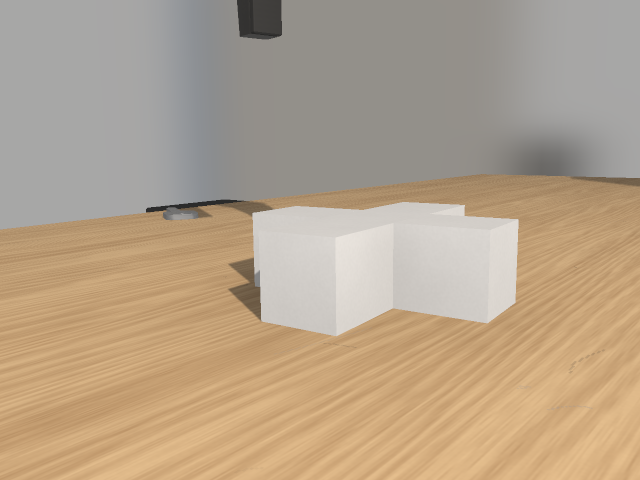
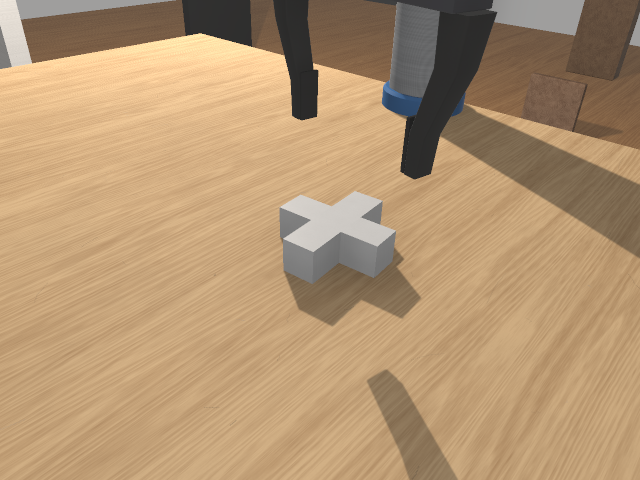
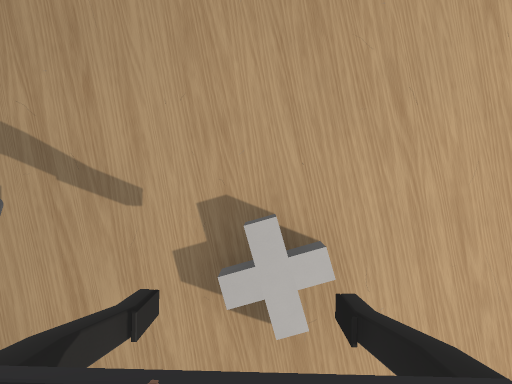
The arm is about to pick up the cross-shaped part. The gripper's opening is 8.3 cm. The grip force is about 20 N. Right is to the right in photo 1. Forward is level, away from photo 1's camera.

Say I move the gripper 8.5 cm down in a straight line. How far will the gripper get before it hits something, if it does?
About 5.9 cm
